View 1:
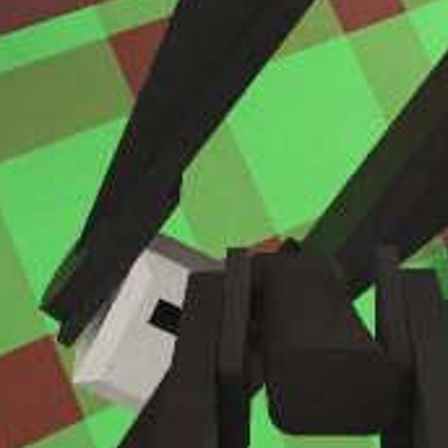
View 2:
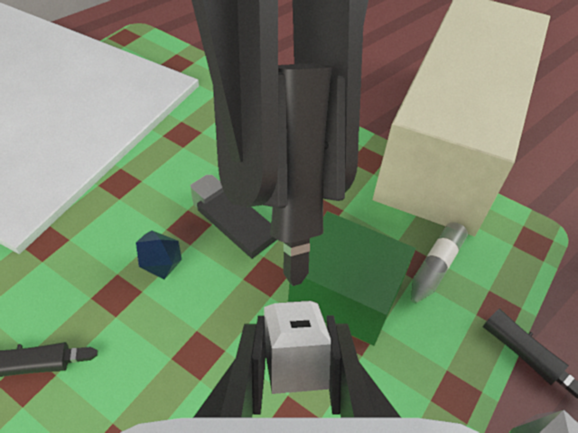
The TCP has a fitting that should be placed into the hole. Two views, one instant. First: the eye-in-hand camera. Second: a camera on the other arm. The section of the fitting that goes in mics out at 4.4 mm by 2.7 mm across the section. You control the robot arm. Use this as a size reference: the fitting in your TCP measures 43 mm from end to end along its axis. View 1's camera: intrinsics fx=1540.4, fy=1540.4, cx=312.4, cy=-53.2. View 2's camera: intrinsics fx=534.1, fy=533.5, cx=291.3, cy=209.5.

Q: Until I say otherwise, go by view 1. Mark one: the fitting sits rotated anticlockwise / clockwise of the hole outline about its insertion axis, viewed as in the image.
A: anticlockwise

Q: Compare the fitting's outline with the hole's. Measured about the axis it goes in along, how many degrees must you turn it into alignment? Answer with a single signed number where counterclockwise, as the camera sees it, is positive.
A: -25 degrees

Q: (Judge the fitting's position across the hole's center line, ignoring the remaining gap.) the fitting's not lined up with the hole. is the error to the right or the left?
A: to the right

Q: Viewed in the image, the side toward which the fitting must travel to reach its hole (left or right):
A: Left

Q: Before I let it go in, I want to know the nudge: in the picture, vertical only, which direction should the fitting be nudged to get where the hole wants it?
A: Down
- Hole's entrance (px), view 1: [172, 319]
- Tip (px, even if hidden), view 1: [279, 259]
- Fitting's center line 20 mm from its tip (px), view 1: [300, 311]
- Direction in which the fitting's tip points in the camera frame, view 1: [-0.12, -0.04, 0.99]
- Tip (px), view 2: [295, 283]
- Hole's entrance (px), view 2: [300, 324]
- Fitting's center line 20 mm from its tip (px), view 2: [298, 192]
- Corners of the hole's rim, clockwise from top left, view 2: [289, 320], [309, 319], [311, 327], [291, 328]
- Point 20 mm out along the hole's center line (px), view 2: [302, 251]
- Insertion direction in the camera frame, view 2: [-0.02, 0.93, 0.37]
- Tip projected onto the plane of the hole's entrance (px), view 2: [293, 364]
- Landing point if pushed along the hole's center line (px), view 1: [262, 219]
